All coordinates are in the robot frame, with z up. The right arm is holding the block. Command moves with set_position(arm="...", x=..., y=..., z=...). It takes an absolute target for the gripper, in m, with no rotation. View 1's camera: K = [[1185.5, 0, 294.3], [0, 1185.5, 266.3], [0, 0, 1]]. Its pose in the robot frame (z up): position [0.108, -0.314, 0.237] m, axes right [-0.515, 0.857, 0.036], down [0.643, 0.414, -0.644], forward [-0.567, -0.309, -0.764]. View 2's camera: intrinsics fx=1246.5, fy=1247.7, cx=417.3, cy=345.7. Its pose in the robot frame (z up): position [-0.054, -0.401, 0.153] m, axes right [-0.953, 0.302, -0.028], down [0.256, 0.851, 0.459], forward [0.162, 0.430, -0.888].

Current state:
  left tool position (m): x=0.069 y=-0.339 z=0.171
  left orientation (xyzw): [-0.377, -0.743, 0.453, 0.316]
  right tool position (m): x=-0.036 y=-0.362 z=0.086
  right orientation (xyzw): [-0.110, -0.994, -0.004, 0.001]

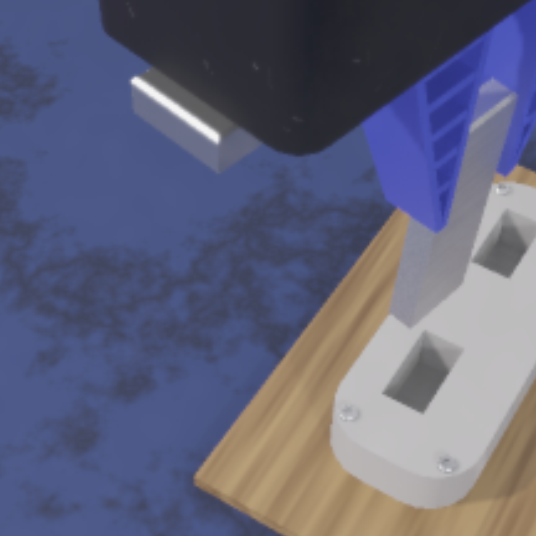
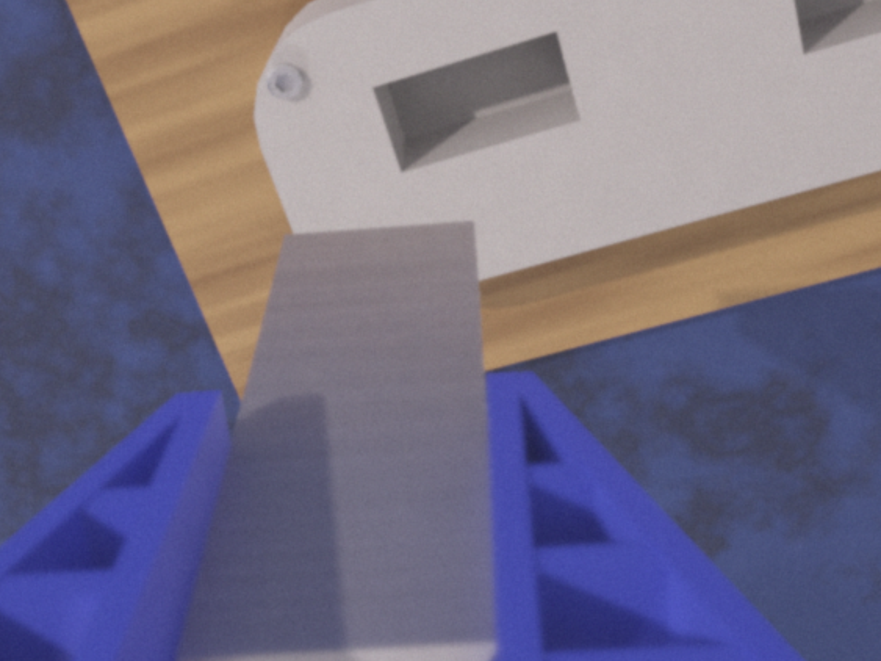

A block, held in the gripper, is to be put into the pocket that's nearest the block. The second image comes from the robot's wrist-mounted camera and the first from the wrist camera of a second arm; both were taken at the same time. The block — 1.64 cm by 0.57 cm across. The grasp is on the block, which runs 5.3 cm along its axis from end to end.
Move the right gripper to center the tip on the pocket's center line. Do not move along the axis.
set_position(arm="right", x=-0.045, y=-0.362, z=0.086)
